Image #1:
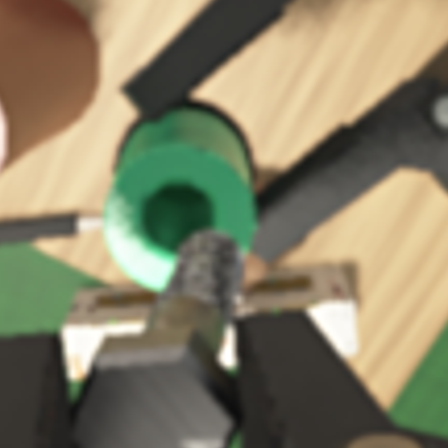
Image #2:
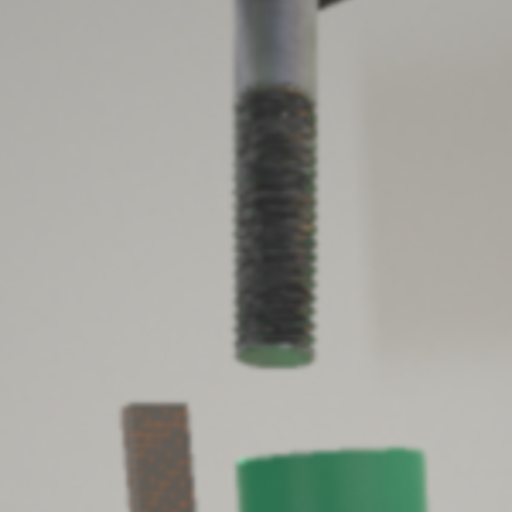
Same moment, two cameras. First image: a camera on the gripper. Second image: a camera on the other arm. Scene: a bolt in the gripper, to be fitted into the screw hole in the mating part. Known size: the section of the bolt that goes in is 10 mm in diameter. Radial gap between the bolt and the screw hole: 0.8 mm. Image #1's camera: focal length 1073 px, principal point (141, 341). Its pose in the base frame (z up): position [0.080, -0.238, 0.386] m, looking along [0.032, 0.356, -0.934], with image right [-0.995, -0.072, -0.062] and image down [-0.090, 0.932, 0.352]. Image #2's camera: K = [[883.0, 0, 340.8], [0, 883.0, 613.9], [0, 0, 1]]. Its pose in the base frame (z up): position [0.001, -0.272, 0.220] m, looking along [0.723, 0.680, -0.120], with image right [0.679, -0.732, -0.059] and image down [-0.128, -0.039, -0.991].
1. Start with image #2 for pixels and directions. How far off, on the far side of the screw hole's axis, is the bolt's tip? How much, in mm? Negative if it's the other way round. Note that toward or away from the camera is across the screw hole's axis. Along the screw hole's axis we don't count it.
-1.7

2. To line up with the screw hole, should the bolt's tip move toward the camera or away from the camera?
Away

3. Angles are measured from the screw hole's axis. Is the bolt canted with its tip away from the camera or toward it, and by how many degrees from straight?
Tip toward the camera, 5°

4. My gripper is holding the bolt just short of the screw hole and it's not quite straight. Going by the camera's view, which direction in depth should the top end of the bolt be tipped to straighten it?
Toward the camera

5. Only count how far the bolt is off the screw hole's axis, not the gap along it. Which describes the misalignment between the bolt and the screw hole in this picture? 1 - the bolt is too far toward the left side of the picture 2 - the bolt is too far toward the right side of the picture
1

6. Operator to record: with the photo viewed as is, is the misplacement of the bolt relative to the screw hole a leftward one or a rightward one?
Leftward

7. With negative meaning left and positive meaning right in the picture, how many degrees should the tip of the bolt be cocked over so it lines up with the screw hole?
4°

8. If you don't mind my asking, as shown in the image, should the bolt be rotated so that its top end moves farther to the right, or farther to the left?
Its top end should move 4° farther to the left.
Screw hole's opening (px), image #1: (178, 220)
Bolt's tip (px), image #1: (211, 262)
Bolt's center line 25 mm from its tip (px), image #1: (190, 320)
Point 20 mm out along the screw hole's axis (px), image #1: (174, 256)
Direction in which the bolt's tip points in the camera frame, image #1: [0.17, -0.35, 0.92]
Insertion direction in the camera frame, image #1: [0.06, -0.35, 0.93]
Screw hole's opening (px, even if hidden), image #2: (329, 455)
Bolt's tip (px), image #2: (275, 359)
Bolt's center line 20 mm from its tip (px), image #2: (275, 187)
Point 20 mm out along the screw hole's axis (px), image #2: (319, 285)
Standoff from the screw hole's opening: 11.4 mm
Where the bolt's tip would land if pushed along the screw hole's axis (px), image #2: (281, 457)
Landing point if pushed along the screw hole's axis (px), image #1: (211, 242)
